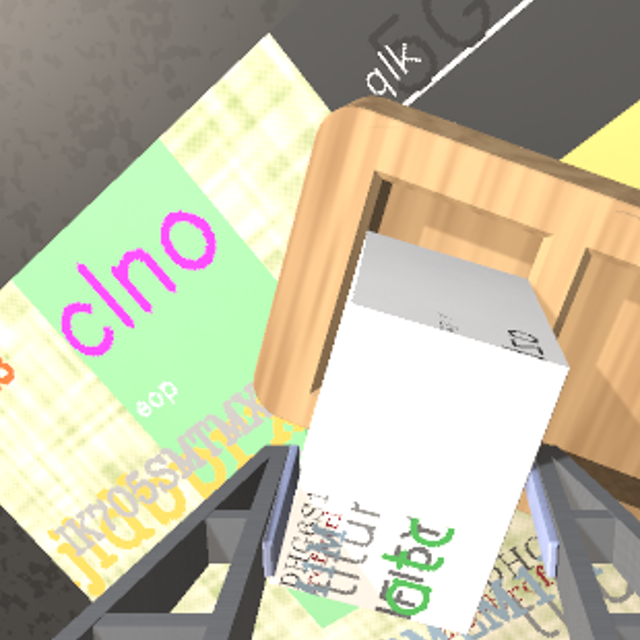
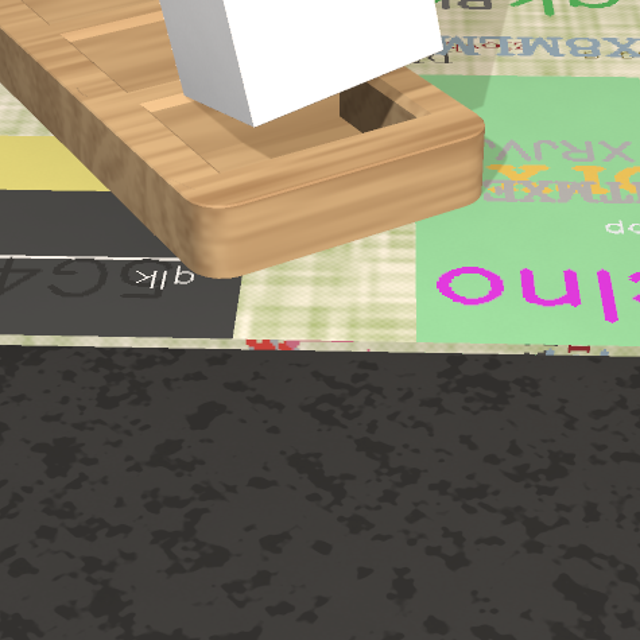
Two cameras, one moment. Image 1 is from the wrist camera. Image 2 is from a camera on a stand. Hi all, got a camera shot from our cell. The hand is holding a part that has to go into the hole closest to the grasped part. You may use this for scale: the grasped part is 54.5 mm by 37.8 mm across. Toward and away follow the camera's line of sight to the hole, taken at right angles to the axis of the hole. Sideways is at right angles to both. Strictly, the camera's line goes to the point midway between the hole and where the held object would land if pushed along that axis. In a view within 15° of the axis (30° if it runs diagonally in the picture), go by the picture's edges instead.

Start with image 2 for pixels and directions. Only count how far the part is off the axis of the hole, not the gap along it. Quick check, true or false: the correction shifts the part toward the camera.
True

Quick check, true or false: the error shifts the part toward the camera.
False

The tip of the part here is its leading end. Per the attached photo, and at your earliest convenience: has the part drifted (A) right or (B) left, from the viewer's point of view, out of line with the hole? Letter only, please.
A

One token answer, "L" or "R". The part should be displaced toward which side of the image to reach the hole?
L

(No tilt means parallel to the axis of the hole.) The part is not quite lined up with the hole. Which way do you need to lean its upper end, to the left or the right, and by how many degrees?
To the right, 11°

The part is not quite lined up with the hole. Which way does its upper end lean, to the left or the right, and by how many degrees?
To the left, 11°

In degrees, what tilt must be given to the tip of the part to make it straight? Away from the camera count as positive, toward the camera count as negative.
+6°

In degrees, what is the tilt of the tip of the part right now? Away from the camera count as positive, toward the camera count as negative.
-6°

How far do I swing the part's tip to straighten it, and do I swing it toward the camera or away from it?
6°, away from the camera

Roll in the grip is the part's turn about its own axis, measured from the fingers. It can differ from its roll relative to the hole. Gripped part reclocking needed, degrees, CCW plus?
+17°
